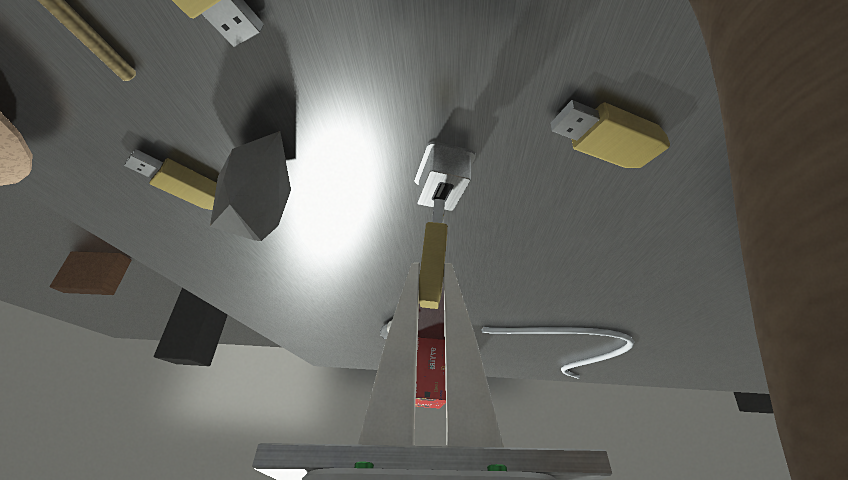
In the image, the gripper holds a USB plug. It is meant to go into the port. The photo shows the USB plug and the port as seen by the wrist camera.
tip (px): [439, 205]
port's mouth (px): [442, 192]
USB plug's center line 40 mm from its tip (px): [429, 295]
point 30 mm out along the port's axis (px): [439, 252]
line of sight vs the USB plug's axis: 63.8 deg
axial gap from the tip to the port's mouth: 6.7 mm
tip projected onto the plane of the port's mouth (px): [440, 192]

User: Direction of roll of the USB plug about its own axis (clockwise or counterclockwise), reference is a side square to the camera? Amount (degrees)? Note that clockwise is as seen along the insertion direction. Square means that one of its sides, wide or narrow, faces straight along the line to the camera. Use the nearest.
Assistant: counterclockwise, 2.4 deg

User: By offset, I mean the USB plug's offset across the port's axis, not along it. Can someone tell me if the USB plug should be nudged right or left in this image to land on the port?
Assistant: It should be nudged right.

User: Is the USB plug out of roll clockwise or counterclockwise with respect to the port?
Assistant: counterclockwise

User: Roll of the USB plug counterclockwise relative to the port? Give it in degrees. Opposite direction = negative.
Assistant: +15.2

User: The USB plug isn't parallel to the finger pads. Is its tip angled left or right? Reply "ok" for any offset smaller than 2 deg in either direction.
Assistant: right

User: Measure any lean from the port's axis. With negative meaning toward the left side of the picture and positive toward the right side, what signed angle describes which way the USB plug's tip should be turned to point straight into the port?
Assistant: -2.6°

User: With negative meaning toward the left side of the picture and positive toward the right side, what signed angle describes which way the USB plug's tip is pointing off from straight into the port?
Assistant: +2.6°

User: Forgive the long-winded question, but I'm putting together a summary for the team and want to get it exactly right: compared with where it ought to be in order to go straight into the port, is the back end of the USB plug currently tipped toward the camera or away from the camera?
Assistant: Away

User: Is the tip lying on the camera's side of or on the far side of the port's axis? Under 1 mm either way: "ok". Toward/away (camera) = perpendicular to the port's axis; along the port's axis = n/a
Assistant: ok
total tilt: 9.0 deg
